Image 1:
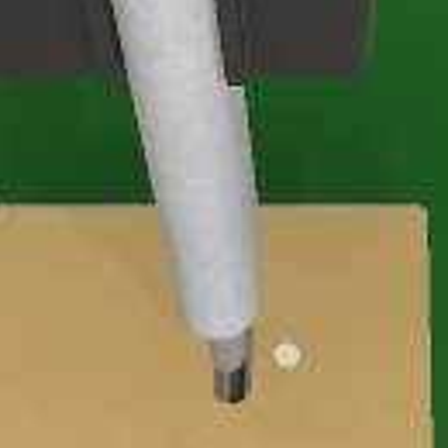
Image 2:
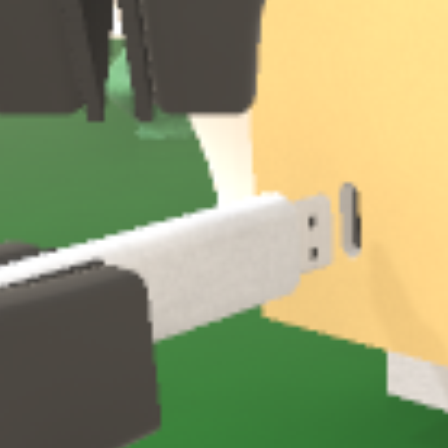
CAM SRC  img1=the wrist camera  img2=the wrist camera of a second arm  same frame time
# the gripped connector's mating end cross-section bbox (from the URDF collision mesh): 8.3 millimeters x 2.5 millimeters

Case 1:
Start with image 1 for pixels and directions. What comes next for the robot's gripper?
It's lined up and straight, so push it straight in.
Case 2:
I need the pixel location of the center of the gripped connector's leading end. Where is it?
[229, 327]
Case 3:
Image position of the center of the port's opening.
[233, 356]
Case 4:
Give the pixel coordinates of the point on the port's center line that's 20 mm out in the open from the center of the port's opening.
[209, 206]
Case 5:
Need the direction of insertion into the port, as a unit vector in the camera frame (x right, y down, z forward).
[0.00, 0.46, 0.89]
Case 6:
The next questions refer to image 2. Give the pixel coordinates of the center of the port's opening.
[350, 220]
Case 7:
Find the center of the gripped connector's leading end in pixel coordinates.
[325, 229]
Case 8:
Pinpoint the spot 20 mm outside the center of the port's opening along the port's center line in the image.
[222, 260]
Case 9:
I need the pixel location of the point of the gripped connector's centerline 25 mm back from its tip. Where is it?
[155, 283]
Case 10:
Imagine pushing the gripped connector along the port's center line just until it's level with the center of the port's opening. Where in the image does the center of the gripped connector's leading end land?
[350, 222]
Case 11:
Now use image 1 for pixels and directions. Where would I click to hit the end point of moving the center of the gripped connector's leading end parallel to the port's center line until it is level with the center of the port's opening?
[234, 354]
